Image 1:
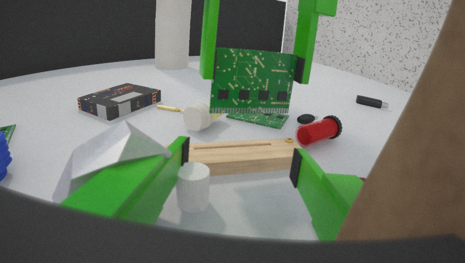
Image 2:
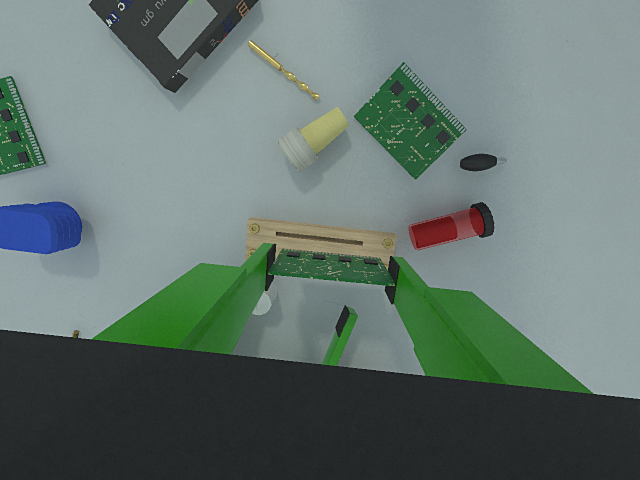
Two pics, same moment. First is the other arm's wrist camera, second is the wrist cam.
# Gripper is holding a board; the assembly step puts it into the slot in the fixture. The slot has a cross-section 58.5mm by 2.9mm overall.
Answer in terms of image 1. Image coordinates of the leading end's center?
(250, 113)
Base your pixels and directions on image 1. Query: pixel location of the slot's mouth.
(234, 146)
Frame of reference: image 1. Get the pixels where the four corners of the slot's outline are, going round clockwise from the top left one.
(193, 147), (270, 143), (272, 144), (194, 149)
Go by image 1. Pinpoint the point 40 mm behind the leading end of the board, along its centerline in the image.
(257, 54)
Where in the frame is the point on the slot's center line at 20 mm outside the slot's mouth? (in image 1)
(236, 120)
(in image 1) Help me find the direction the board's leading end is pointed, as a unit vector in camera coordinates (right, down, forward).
[-0.09, 0.91, 0.40]
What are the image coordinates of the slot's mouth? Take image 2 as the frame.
(319, 238)
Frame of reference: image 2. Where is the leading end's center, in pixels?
(330, 254)
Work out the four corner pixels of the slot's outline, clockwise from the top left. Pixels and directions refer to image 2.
(275, 231), (363, 241), (362, 245), (275, 236)
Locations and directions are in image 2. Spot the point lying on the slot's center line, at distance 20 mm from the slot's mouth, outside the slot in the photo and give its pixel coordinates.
(317, 245)
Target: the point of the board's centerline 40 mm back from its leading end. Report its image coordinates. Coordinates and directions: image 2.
(331, 276)
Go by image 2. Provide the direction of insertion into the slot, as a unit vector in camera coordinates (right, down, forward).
[0.06, -0.22, 0.97]
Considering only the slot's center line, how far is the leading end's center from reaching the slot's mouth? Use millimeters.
26 mm
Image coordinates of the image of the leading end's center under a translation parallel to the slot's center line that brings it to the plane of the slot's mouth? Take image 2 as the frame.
(331, 243)
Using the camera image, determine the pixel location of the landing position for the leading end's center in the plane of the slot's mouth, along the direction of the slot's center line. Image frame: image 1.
(246, 147)
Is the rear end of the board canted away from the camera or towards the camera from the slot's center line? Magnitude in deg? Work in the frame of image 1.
Away, 0.8 deg
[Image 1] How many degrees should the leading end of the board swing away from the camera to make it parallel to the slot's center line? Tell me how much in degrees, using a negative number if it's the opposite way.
0.8
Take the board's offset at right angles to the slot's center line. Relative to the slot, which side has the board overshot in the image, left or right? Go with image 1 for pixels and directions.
Right
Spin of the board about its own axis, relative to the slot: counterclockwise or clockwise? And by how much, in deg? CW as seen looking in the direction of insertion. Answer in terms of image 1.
Counterclockwise, 0.8 deg
